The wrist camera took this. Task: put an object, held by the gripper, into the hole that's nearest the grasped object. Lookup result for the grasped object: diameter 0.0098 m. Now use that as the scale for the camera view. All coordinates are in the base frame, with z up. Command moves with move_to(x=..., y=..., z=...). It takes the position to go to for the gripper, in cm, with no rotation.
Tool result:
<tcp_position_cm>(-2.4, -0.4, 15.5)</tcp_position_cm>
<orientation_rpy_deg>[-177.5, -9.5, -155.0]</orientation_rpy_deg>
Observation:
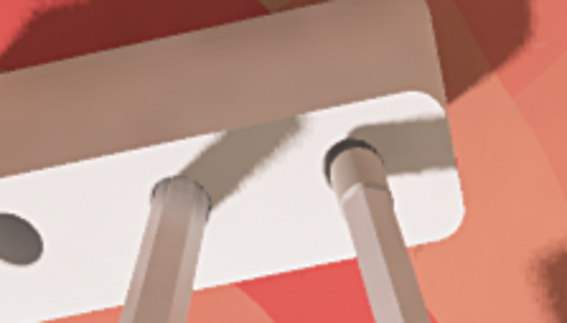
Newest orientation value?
[-177.5, -9.5, -155.0]
